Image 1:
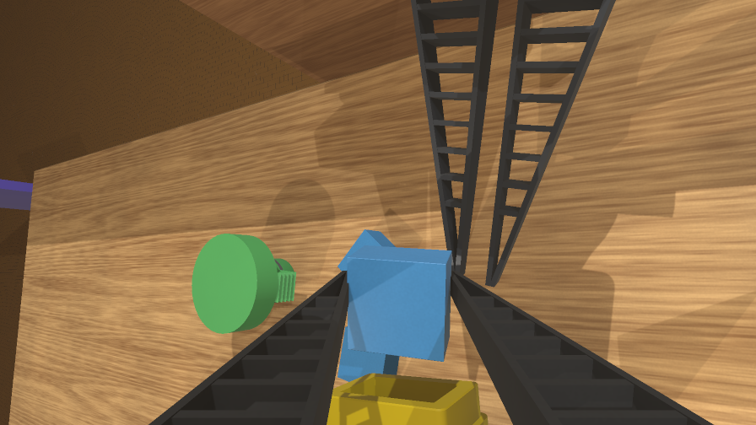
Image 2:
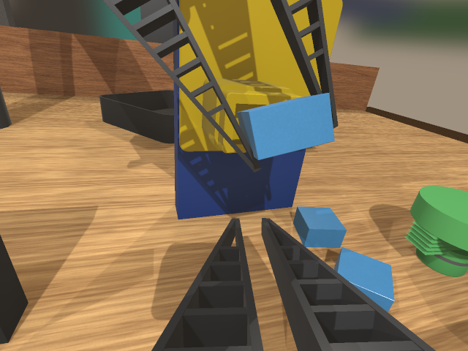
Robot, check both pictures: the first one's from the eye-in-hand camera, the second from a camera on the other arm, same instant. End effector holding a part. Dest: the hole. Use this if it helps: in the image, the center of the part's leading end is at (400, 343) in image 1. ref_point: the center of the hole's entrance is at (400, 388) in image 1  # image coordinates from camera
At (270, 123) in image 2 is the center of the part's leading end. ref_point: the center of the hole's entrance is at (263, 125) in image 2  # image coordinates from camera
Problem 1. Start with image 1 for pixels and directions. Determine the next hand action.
Swing the part's back end 4° left and 17° farther from the camera, pivoting on its leading end. Twist it 15° clockwise, as seen from its back end. Shift the part 5.8 mm farther from the camera. Then slide it straight in.
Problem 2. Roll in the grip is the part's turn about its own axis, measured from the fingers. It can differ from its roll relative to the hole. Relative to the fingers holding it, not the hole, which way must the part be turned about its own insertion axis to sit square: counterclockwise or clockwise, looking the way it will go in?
Counterclockwise
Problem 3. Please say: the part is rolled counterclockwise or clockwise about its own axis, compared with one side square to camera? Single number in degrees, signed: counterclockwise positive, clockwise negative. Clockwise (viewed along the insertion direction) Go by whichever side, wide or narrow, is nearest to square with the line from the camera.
-12
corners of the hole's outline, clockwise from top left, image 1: (339, 391), (374, 376), (460, 384), (433, 402)
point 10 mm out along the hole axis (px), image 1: (398, 354)
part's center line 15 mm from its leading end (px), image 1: (400, 295)
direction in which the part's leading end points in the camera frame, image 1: [0.00, 0.99, 0.14]
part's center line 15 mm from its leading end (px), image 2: (281, 125)
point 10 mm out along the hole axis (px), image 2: (272, 130)
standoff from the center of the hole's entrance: 14.4 mm
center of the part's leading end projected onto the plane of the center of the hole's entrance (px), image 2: (258, 115)
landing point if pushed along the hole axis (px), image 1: (403, 393)
